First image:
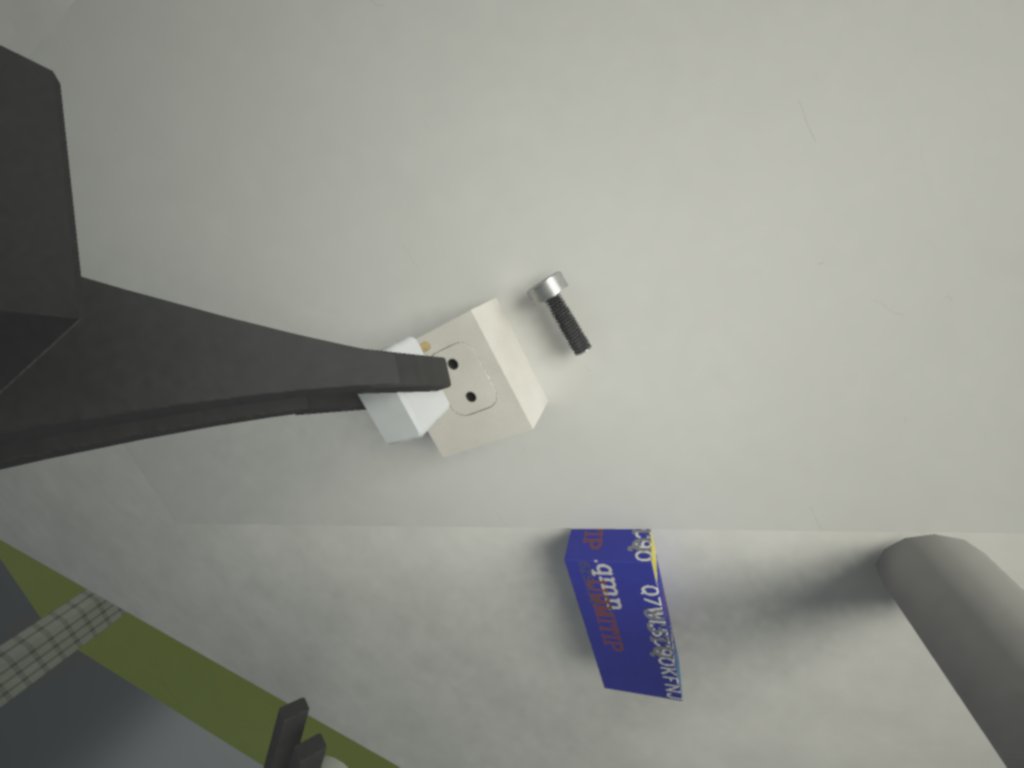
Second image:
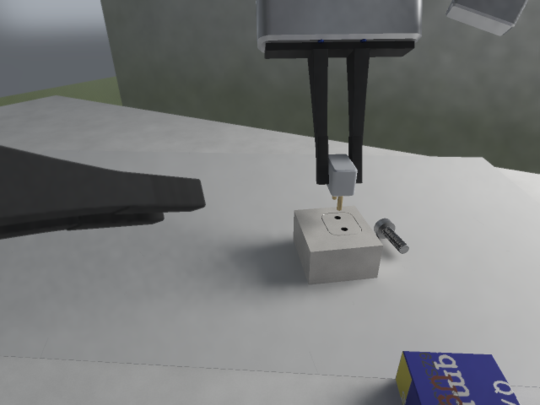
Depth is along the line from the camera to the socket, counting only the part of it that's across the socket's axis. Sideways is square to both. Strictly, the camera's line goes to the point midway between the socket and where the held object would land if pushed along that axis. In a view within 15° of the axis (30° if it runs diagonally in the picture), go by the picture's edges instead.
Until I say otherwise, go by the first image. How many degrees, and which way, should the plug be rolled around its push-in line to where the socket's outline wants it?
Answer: 4° counterclockwise.
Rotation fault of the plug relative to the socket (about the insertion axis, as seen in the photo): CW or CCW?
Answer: CW
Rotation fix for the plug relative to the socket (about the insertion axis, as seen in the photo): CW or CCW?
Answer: CCW
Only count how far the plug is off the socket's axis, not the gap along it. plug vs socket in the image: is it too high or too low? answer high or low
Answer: high
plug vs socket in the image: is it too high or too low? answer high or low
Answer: high
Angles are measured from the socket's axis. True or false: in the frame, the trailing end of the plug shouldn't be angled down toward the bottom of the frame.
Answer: True
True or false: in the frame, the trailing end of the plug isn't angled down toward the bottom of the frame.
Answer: False
